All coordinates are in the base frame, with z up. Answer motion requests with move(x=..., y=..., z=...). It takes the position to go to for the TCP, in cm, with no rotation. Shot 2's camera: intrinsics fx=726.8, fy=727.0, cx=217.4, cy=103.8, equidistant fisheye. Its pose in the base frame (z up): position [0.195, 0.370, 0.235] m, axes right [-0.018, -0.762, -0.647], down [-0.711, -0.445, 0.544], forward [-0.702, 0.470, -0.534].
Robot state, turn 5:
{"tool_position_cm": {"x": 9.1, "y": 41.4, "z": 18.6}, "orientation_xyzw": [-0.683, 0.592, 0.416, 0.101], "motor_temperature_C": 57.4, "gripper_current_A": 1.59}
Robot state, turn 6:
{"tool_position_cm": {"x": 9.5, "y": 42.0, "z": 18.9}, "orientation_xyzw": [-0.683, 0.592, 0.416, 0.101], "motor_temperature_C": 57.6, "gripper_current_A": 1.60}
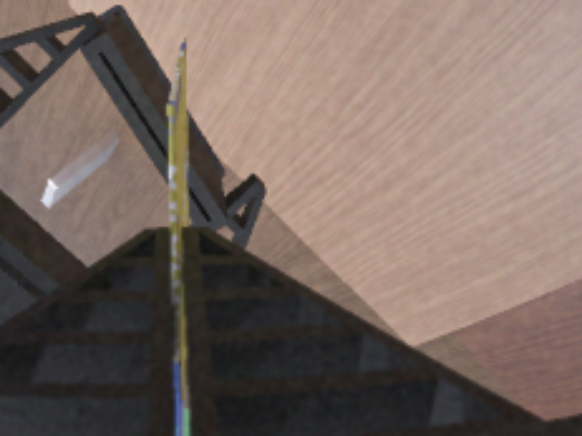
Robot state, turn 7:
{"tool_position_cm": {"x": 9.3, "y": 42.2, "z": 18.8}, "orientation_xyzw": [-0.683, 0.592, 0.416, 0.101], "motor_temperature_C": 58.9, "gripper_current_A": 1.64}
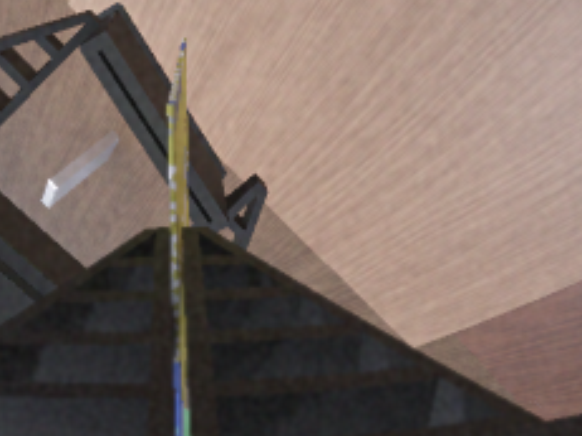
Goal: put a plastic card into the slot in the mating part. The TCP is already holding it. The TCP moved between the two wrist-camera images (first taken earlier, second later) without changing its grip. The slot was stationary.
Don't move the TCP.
move(x=9.3, y=42.2, z=18.8)

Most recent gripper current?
1.64 A
